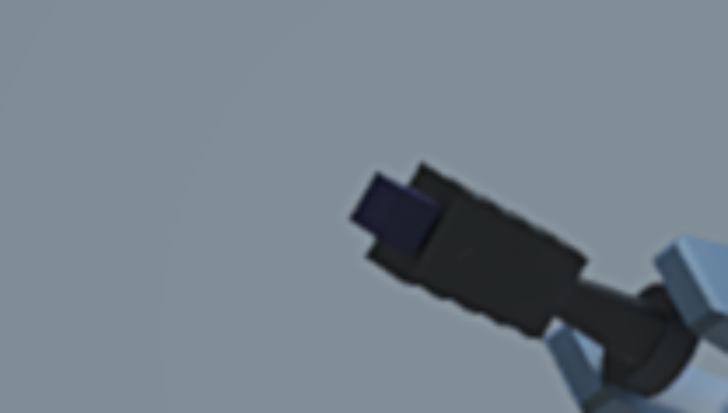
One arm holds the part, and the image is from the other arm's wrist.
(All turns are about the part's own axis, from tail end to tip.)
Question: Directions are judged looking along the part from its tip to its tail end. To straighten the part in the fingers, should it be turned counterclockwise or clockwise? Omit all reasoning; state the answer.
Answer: clockwise
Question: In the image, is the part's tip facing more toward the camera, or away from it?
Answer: toward
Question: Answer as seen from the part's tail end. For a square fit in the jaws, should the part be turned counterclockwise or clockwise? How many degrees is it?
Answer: counterclockwise, 25.4 deg
